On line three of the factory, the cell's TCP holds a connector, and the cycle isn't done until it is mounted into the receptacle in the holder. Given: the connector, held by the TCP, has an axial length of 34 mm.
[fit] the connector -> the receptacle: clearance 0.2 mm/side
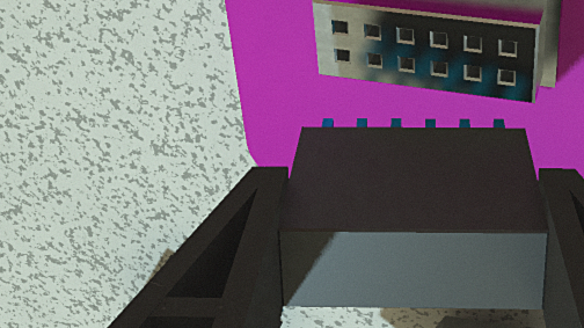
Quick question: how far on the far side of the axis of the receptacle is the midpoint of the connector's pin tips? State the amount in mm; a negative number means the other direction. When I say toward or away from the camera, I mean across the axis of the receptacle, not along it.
11

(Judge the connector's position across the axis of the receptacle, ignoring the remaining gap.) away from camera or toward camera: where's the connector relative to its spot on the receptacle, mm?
away from camera, 11 mm

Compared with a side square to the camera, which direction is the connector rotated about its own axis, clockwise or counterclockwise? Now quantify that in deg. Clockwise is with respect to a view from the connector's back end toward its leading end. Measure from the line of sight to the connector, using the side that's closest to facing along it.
0 degrees

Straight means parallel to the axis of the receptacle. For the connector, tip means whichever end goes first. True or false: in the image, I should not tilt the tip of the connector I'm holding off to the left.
True

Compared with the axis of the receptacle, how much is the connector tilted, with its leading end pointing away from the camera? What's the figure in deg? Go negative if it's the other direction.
15

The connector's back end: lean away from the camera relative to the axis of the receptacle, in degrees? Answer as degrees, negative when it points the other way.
-15

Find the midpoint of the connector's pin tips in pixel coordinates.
[413, 138]

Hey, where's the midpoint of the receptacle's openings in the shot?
[422, 52]

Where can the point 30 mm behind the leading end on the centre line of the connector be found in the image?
[412, 253]

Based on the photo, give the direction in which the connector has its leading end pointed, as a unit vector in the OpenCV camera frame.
[0.02, -0.39, 0.92]

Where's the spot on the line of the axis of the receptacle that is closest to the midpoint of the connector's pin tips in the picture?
[412, 73]

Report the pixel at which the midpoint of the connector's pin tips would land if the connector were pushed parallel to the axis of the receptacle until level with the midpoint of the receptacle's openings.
[422, 116]
